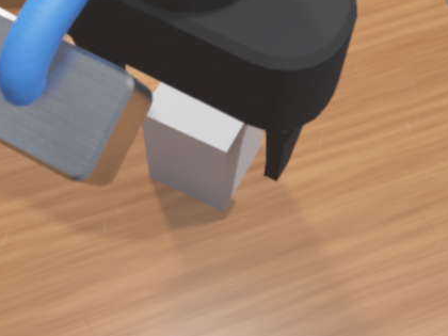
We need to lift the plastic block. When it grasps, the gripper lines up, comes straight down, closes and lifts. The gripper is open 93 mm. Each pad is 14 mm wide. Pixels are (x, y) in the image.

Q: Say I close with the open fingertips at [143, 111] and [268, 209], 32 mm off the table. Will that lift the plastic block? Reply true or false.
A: true
